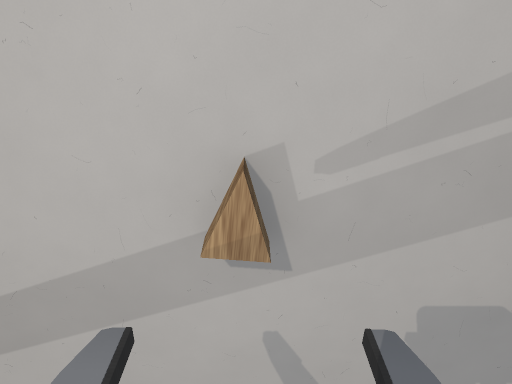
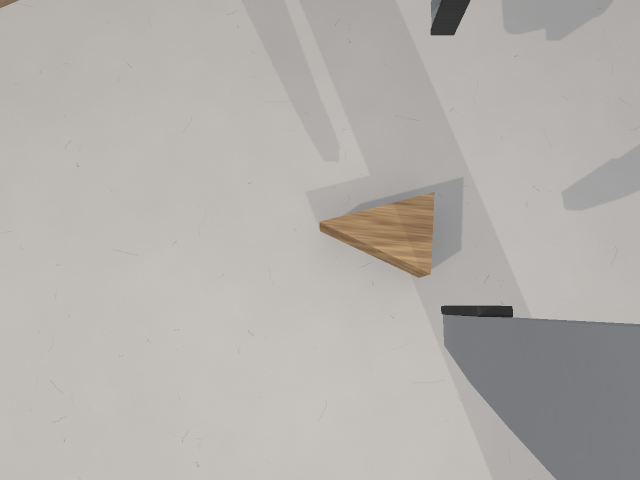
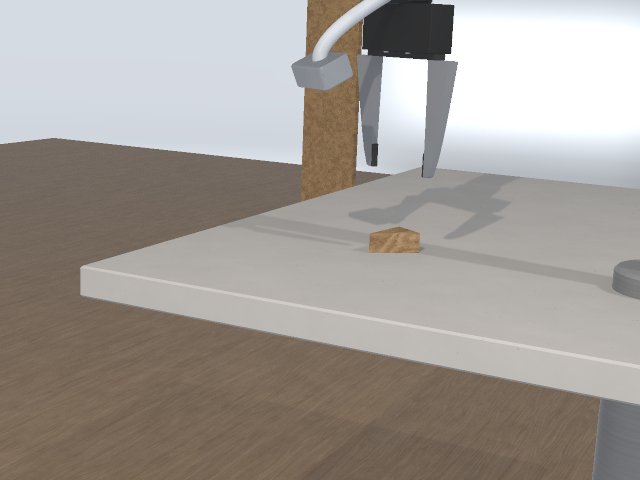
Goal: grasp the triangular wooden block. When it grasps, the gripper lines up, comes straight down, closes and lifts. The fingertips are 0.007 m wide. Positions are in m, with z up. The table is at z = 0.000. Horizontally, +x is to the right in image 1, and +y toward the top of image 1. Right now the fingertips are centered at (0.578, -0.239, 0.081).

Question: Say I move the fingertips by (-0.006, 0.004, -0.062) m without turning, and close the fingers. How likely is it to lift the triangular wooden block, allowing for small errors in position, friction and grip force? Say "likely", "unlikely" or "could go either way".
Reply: could go either way

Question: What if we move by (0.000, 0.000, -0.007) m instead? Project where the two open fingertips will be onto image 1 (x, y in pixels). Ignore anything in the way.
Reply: (139, 318) and (357, 320)

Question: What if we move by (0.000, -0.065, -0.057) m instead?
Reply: (181, 338) and (319, 339)
